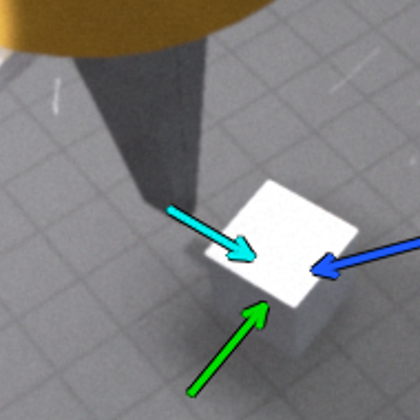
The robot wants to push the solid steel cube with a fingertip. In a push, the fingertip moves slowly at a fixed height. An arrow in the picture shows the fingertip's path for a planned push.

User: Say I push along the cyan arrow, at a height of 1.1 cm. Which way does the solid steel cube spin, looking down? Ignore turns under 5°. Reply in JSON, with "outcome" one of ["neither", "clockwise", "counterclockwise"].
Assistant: {"outcome": "neither"}
